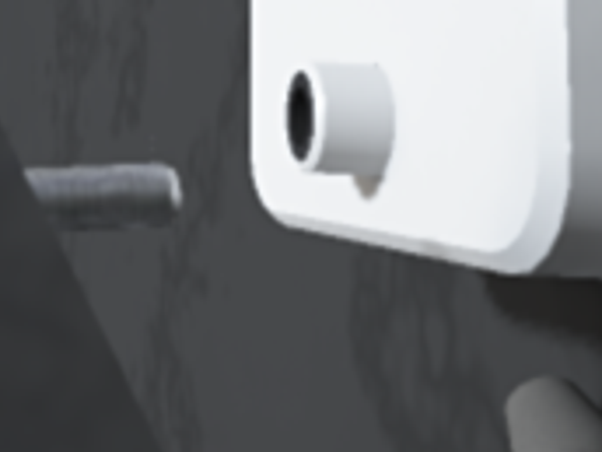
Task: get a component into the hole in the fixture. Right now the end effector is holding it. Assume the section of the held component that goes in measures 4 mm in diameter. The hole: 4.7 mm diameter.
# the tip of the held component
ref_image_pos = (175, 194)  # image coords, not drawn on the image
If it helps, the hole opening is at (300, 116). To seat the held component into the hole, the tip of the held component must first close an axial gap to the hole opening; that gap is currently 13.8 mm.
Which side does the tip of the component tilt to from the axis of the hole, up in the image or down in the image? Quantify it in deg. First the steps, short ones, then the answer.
Tip at (175, 194)
10 mm back along its center line: (20, 201)
If it were straight, that would be at (21, 187)
The difference has a component of 14.4 px down in the image
At about 15.94 px/mm, that's 14.4 / 15.94 = 0.9 mm
Its back end leans asin(0.9 / 10) = 5° that way, so its tip points up in the image
Answer: 5° up

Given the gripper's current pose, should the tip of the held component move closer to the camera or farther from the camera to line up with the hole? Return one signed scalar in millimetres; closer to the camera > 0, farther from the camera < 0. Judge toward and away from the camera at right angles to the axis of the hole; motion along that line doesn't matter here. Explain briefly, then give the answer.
Tip at (175, 194), hole at (300, 116)
Gap along the axis ≈ 13.8 mm
Pushed straight in, it lands at (386, 204)
Its miss has a component of 85.4 px closer to the camera
Scale that way ≈ 4.92 px/mm
Offset = 85.4 / 4.92 = 17.4 mm
Answer: -17.4

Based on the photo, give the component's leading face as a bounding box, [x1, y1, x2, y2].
[170, 172, 180, 216]

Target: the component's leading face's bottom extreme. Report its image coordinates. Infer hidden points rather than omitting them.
(177, 216)

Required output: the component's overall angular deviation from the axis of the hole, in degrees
6

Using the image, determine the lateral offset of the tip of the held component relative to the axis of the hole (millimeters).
18.3
